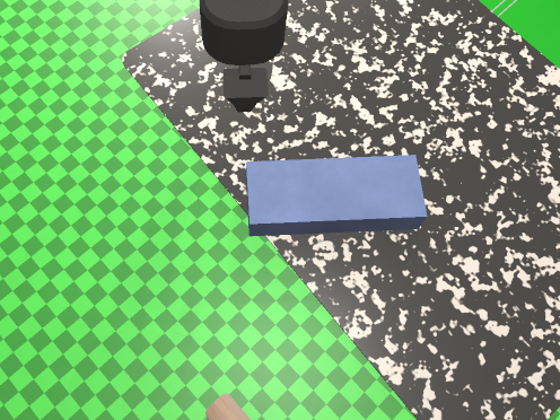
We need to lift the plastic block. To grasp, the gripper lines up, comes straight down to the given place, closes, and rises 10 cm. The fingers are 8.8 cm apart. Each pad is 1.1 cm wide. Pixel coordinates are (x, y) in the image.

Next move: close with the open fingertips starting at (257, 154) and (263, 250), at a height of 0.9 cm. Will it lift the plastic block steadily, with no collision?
Yes
